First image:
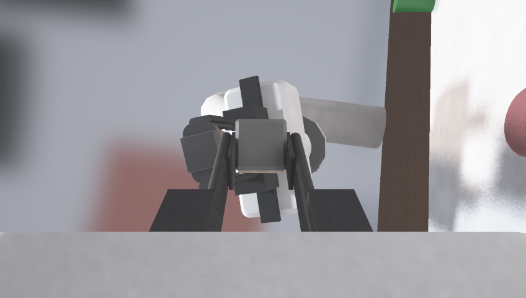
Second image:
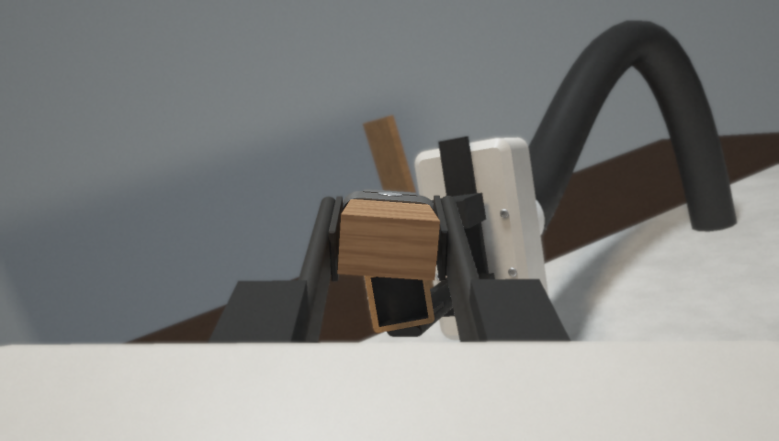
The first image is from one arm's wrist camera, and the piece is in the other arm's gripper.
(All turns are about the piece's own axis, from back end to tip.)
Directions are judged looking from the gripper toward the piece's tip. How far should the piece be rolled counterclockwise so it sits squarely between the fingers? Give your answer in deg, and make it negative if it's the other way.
4
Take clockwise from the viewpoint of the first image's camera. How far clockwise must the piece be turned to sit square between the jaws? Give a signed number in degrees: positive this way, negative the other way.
4
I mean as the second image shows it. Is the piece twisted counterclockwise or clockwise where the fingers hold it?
Clockwise
